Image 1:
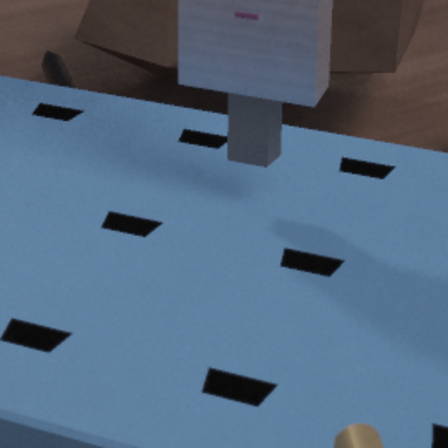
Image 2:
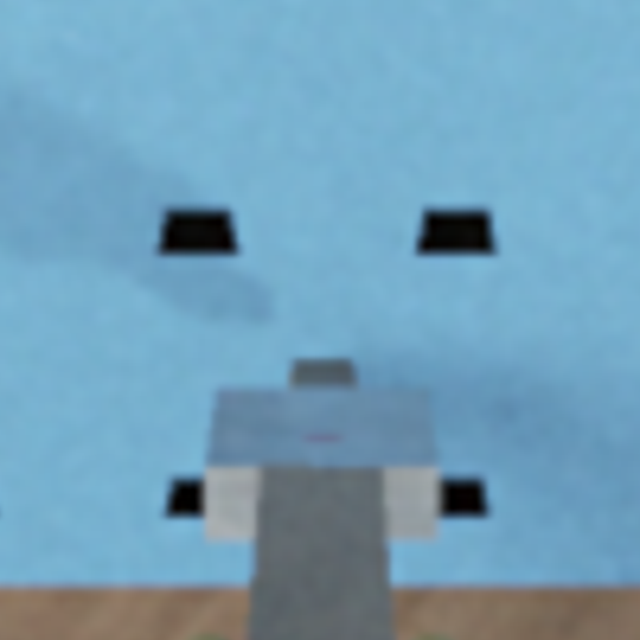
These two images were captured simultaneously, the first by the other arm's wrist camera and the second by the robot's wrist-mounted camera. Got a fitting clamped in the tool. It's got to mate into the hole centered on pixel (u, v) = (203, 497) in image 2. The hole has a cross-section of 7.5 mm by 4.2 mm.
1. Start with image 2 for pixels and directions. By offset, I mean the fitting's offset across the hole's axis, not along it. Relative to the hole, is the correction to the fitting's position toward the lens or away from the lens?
Away from the lens
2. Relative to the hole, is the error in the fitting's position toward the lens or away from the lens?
Toward the lens
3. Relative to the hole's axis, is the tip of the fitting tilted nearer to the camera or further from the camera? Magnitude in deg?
further, 2°
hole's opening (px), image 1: (364, 168)
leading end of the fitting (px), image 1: (251, 158)
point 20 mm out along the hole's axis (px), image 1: (374, 32)
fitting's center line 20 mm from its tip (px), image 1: (254, 14)
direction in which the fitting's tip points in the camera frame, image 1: [0.02, 0.91, 0.41]
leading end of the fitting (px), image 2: (322, 376)
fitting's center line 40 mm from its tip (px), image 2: (321, 590)
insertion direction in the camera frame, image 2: [0.00, -0.27, 0.96]
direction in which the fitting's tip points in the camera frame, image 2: [0.00, -0.23, 0.97]
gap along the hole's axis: 7 mm
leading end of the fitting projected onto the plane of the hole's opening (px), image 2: (322, 348)
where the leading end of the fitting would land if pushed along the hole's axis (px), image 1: (250, 202)
